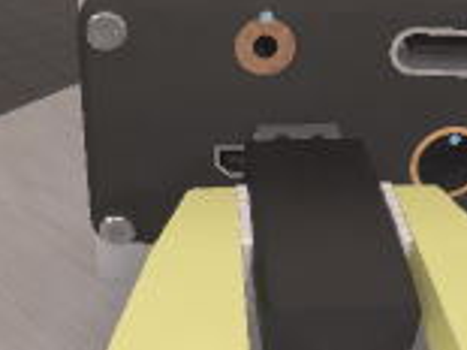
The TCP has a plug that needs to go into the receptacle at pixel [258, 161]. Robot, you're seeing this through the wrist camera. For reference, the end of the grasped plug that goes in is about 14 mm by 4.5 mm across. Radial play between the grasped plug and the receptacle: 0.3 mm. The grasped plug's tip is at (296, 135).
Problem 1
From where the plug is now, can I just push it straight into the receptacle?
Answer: Not yet. Shift the plug 7 mm left and 5 mm to the far side. Then push it straight in.
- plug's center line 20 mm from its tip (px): (312, 201)
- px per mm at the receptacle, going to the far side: 4.7
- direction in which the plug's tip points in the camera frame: [0.00, -0.53, 0.85]
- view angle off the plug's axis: 31°
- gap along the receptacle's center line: 2 mm
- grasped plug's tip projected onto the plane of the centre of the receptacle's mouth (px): (295, 130)
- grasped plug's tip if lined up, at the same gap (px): (259, 166)
